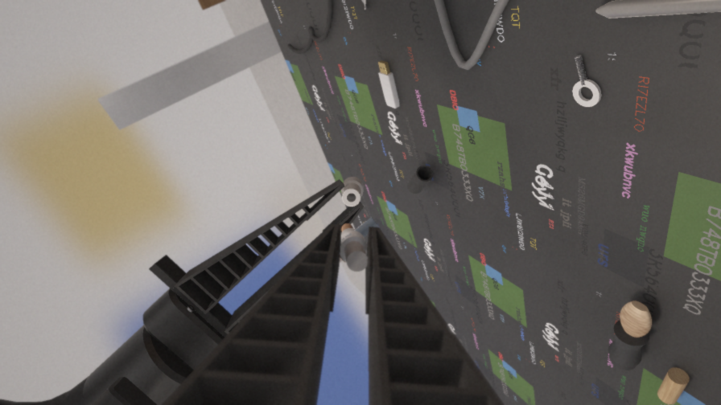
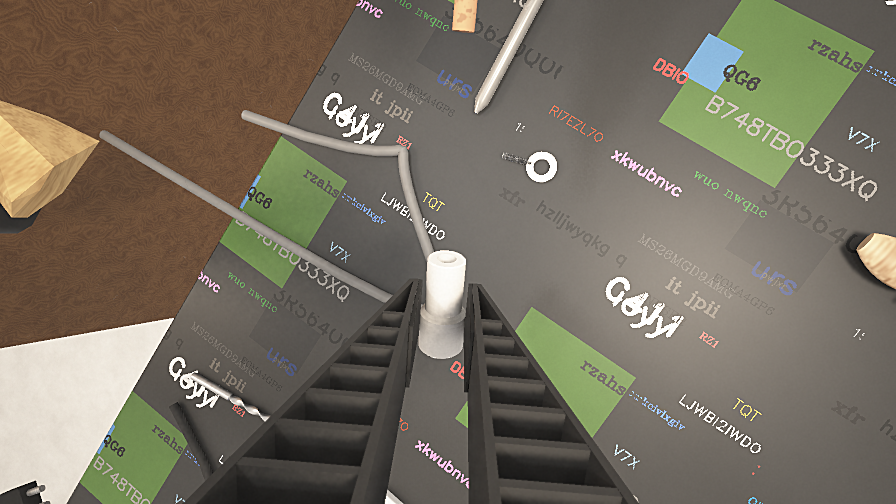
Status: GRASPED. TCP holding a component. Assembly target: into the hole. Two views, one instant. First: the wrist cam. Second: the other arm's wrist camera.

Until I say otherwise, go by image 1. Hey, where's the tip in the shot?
(347, 228)

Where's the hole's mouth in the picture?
(351, 197)

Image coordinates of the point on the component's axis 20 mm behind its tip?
(350, 239)

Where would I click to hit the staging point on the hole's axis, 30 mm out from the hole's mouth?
(349, 210)

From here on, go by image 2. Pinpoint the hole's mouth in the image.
(446, 258)

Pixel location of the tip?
(463, 31)

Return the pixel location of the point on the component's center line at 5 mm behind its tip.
(465, 9)

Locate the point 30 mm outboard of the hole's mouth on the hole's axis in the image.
(453, 162)

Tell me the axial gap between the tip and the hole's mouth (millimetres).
63.5

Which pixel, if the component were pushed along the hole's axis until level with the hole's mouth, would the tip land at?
(446, 258)

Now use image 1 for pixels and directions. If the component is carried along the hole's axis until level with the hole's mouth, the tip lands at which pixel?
(351, 197)

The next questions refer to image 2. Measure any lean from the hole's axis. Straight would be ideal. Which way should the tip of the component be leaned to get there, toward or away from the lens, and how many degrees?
Away from the lens, 8°

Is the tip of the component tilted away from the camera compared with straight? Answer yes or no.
no

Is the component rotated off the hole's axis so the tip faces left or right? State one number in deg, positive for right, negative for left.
-1
